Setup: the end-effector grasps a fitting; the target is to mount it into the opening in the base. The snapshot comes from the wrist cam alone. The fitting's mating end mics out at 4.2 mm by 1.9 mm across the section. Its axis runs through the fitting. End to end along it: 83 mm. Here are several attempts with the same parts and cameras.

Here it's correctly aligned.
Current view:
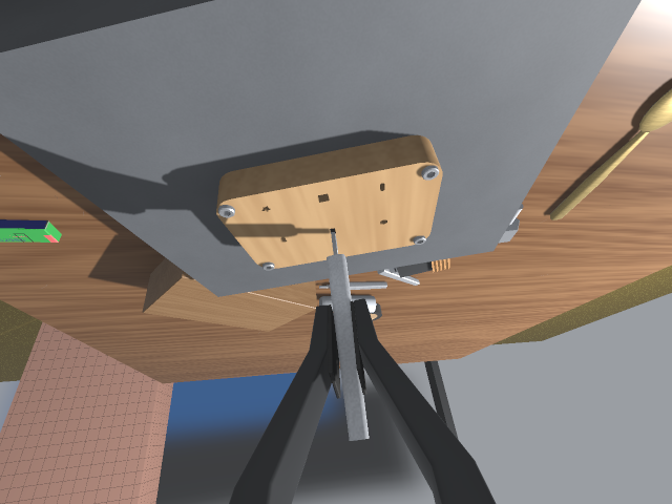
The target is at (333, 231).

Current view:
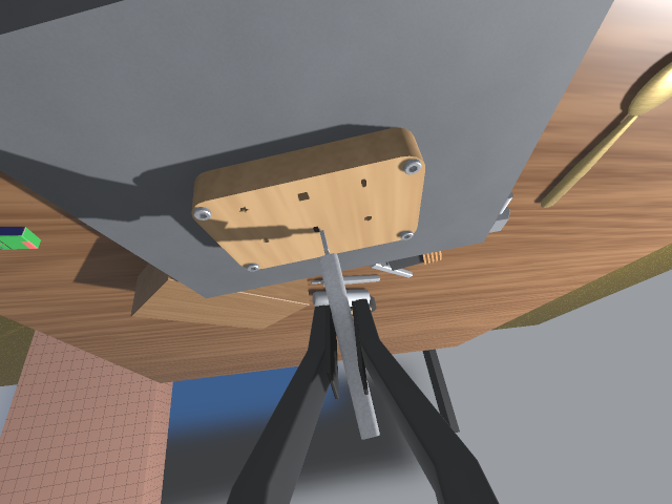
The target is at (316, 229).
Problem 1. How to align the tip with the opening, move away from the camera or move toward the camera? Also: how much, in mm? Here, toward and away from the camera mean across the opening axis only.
toward, 1.3 mm
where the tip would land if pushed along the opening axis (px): (321, 230)

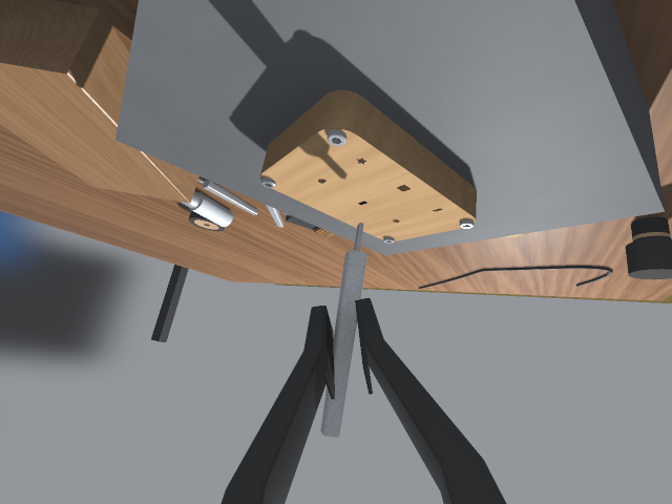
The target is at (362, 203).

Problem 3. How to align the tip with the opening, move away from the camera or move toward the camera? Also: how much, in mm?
away, 6.5 mm
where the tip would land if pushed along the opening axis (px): (364, 196)

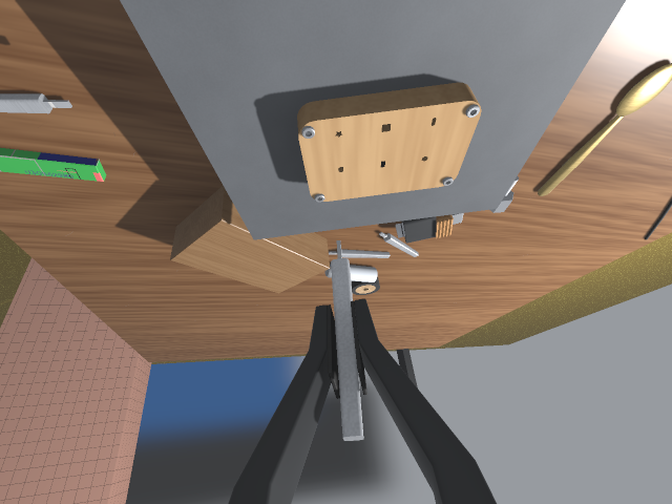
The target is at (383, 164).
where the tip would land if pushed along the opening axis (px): (329, 169)

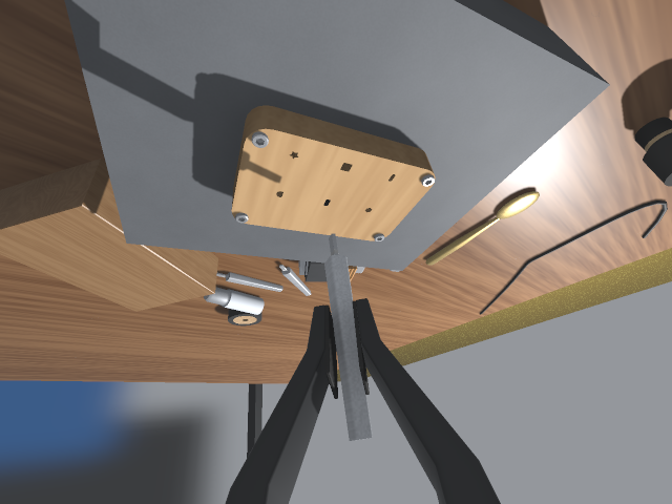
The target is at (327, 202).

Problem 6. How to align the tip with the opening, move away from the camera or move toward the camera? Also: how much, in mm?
away, 0.1 mm
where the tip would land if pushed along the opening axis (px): (327, 202)

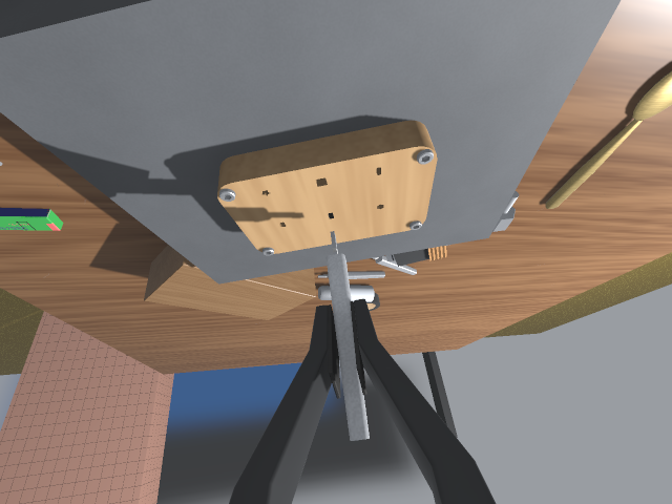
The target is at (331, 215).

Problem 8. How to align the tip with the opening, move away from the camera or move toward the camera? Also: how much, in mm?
away, 0.2 mm
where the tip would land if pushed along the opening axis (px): (330, 215)
